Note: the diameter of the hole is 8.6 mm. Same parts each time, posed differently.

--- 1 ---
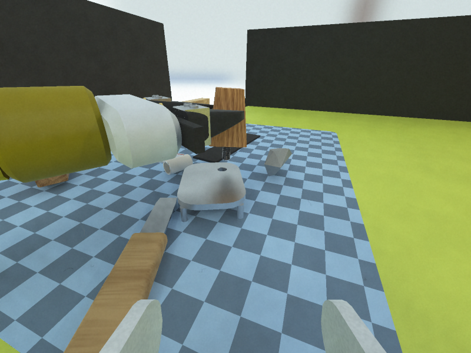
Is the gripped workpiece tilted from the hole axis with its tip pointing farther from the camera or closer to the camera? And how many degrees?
2 degrees closer
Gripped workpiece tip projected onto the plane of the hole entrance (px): (226, 168)
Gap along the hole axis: 10.1 mm

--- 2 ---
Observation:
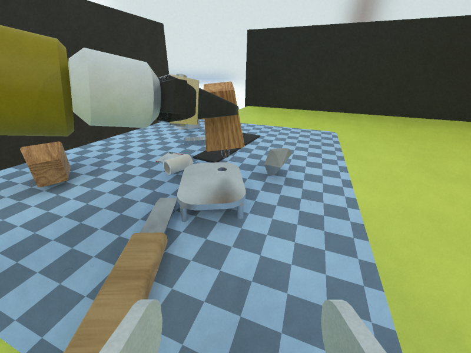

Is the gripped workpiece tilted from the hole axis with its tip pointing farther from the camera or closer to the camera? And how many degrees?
13 degrees farther
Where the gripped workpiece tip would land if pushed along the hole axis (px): (226, 168)
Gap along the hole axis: 13.6 mm

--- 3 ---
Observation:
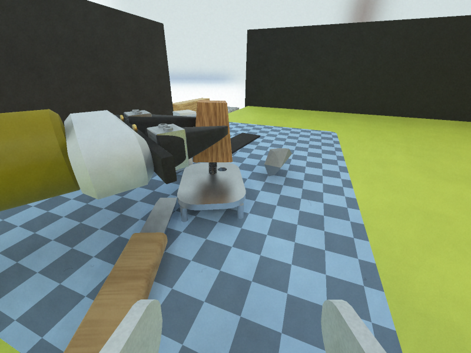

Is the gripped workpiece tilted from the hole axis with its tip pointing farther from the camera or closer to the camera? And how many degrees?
2 degrees closer
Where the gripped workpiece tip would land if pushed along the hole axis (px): (212, 173)
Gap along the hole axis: 0.6 mm
